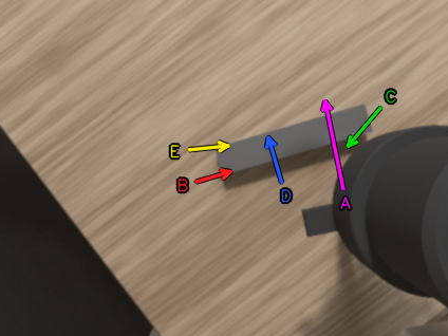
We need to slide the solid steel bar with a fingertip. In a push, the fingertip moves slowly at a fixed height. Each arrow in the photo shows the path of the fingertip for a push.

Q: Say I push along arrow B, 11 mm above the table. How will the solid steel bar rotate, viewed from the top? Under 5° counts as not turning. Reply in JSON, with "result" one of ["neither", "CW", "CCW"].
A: {"result": "neither"}
